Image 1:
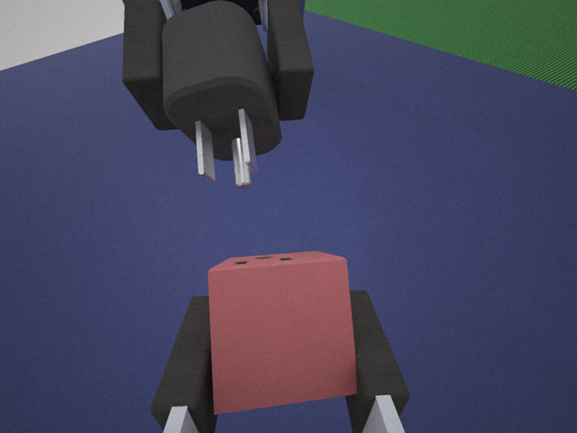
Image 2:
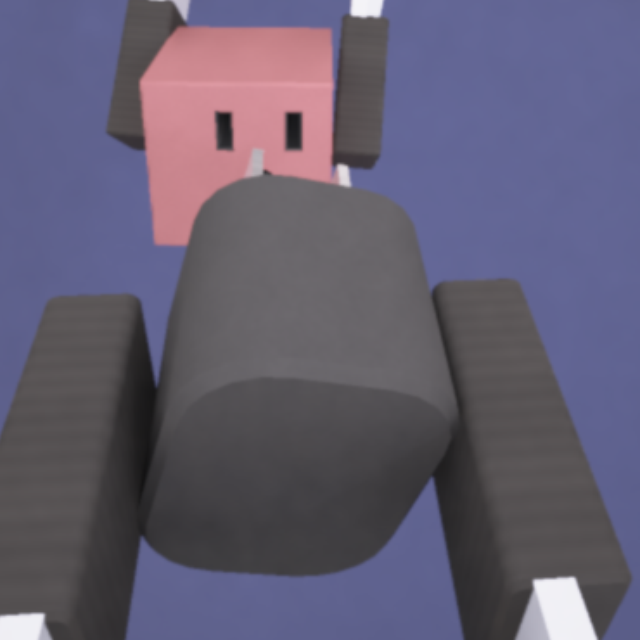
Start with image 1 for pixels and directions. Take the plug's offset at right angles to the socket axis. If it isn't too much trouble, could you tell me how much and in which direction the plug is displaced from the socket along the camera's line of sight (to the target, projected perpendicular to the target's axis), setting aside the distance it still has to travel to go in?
5 mm toward the camera
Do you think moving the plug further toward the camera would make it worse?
Yes
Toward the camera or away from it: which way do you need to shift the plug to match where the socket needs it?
Away
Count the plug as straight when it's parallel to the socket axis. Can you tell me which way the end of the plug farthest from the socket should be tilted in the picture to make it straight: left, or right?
Right
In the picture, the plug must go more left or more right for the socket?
More right
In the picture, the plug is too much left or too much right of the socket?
Too much left
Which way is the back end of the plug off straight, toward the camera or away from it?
Away from the camera, by 11°.
